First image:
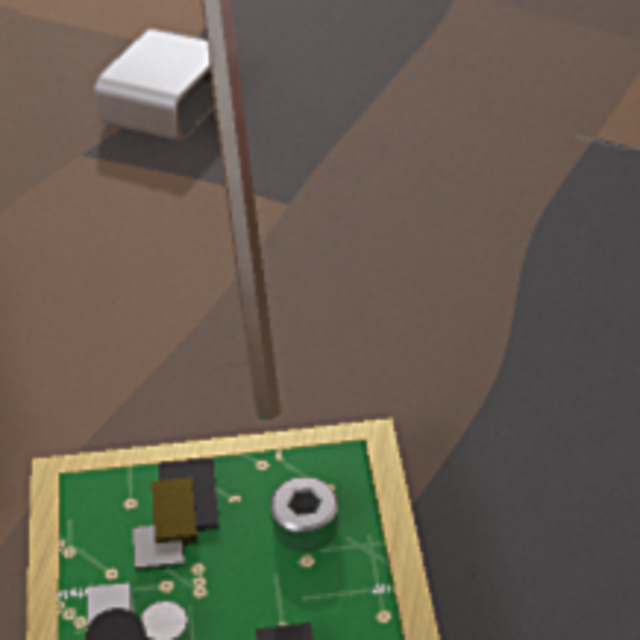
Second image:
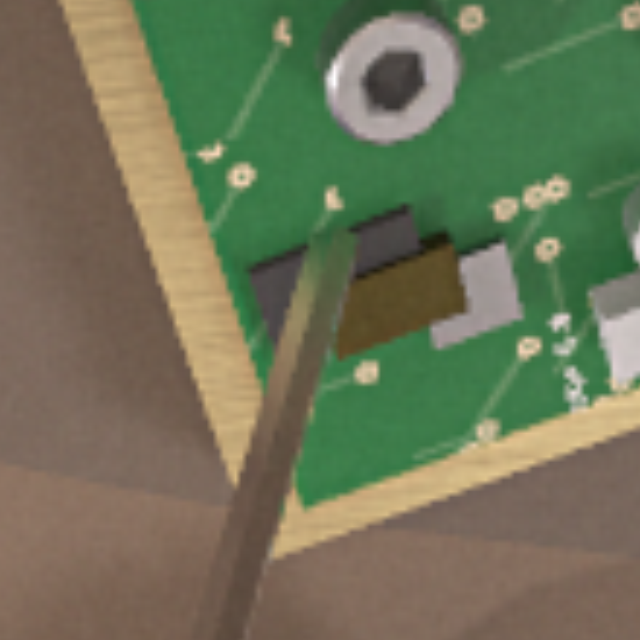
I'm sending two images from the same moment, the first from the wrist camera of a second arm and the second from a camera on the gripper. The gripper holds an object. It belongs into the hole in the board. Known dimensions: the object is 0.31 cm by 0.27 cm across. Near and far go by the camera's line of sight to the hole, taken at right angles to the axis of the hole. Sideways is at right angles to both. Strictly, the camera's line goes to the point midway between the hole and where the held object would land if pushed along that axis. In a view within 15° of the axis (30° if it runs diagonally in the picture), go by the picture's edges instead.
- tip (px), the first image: (268, 414)
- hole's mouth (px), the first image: (304, 501)
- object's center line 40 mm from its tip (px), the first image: (224, 73)
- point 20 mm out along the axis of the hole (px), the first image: (296, 385)
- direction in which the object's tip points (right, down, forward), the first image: [0.11, 0.90, 0.42]
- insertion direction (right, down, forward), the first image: [0.05, 0.71, 0.70]
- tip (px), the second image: (335, 244)
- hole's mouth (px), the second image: (395, 83)
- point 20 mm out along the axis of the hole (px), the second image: (454, 251)
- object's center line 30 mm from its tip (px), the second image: (232, 594)
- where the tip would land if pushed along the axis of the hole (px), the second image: (312, 167)
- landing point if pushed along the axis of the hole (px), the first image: (273, 466)
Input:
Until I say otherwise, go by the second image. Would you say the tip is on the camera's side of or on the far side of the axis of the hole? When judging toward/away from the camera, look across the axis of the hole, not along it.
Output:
far side
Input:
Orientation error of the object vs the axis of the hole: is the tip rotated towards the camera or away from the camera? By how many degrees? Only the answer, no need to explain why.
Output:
towards, 0.6 deg
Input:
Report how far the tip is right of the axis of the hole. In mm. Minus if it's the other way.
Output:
-6
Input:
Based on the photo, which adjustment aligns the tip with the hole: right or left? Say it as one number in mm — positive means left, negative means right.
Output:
-6
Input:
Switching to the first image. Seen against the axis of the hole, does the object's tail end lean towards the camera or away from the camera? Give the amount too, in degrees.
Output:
away, 19.3 deg
